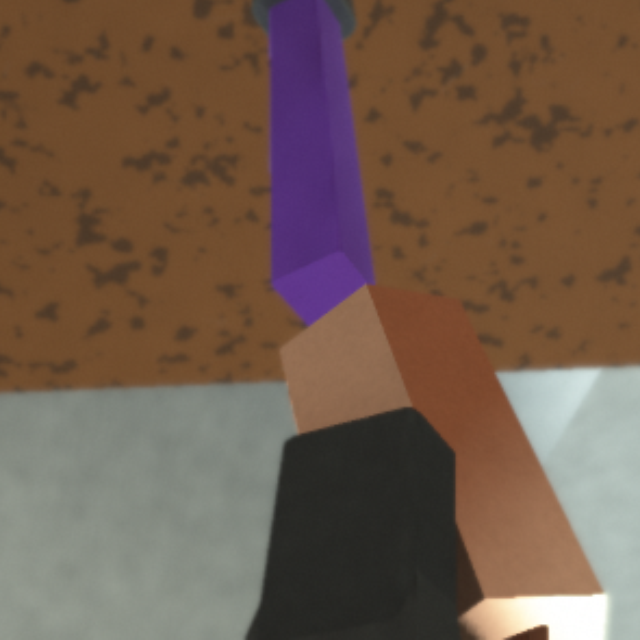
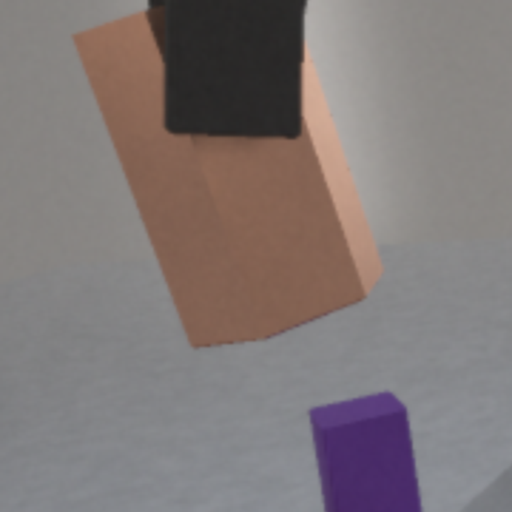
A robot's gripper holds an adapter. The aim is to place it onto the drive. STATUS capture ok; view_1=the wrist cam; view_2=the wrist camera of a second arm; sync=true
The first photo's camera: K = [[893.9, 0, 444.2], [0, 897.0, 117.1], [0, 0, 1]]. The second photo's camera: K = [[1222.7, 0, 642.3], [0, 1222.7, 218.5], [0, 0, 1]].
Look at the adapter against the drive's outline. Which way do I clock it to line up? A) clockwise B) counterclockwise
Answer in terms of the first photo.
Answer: B
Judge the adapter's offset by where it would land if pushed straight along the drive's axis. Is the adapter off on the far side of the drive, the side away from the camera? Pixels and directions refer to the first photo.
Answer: No
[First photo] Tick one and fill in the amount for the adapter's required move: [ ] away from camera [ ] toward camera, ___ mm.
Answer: Away from camera, 1.9 mm
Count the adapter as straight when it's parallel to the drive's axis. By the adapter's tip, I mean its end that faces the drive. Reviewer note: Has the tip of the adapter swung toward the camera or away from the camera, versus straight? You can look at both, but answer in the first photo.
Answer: The tip has swung 4° away from the camera.
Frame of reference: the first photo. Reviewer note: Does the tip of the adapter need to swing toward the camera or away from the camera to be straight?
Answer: The tip needs to swing 4° toward the camera.
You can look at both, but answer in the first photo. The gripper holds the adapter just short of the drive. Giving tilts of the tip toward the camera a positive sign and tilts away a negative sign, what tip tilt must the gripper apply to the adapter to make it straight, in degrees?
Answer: +4°
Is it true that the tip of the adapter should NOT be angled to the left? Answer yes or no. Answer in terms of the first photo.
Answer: yes
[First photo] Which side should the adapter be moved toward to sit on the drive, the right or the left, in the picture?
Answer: left
